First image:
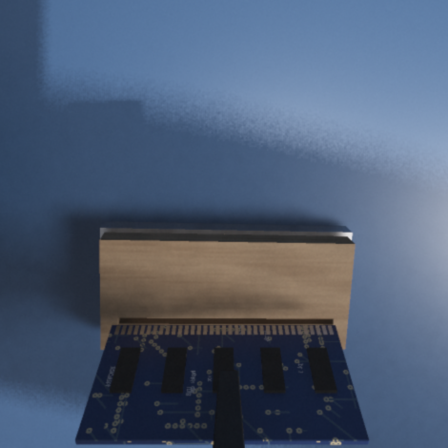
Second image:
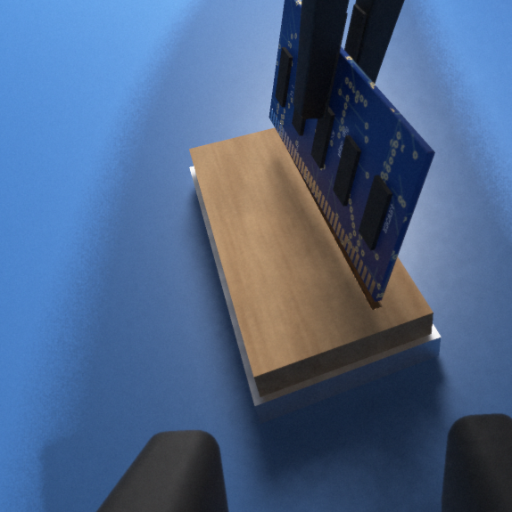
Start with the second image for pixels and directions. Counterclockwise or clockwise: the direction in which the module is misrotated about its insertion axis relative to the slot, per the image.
counterclockwise
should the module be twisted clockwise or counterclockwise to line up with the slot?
clockwise
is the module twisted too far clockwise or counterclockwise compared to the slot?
counterclockwise
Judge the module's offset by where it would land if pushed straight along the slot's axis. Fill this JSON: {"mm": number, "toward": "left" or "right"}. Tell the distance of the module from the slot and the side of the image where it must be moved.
{"mm": 1.2, "toward": "right"}
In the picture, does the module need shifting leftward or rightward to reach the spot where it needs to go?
It needs shifting rightward.
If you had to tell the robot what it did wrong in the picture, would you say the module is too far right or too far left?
I'd say it's too far left.
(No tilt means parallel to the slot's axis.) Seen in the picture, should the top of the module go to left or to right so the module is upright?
left
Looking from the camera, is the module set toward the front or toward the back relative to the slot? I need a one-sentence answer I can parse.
It is set toward the front.
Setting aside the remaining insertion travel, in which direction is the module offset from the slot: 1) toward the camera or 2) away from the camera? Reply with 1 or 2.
1
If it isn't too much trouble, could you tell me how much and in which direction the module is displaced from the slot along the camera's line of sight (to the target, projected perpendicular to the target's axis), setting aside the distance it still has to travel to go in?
2.0 mm toward the camera
